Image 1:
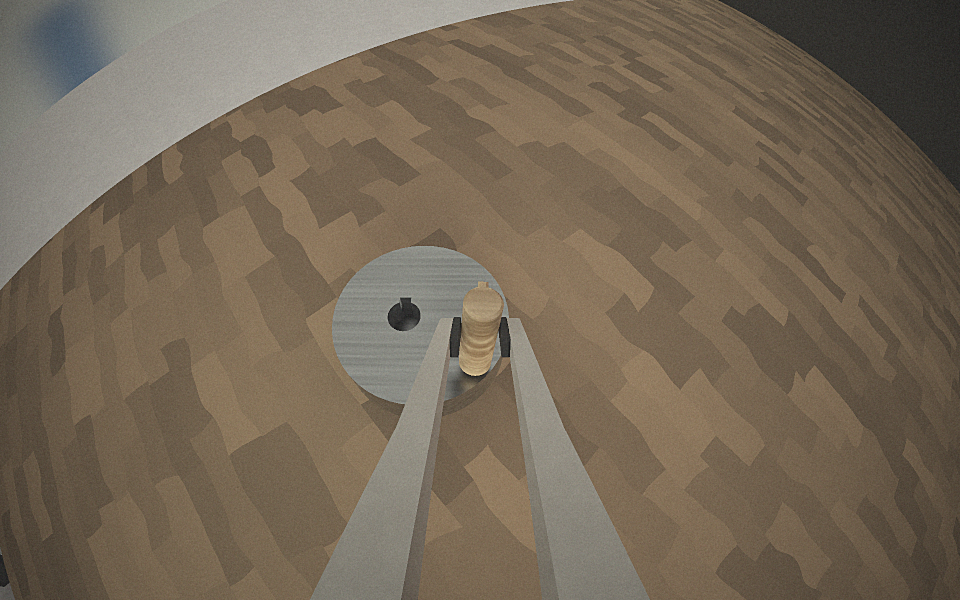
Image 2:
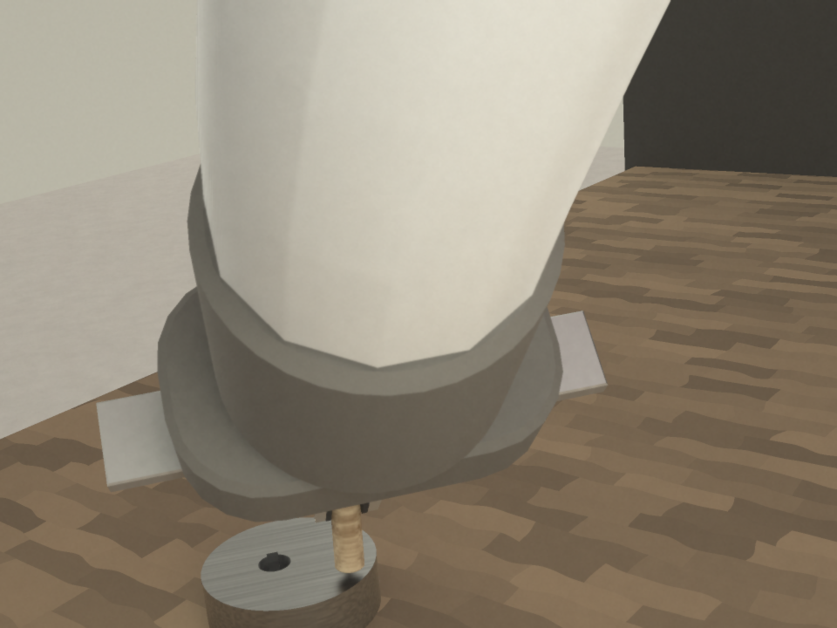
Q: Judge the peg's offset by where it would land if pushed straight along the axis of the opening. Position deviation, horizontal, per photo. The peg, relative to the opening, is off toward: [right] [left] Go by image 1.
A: Right
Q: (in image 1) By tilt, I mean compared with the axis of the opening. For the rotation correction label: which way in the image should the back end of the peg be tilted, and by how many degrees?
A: Left, 3°
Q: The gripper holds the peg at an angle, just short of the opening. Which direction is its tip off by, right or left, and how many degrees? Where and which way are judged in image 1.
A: Left, 3 degrees
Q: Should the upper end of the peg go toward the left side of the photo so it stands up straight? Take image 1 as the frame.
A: Yes
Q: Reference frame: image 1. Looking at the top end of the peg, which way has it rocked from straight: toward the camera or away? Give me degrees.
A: Away from the camera, 4°
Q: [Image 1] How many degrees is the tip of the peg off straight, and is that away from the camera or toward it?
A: 4°, toward the camera
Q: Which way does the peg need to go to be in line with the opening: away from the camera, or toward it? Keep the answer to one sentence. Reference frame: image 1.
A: It needs to go away from the camera.
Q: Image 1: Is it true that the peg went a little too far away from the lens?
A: No
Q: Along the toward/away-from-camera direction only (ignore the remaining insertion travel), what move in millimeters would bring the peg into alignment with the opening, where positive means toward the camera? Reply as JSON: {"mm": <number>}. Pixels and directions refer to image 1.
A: {"mm": -21.8}
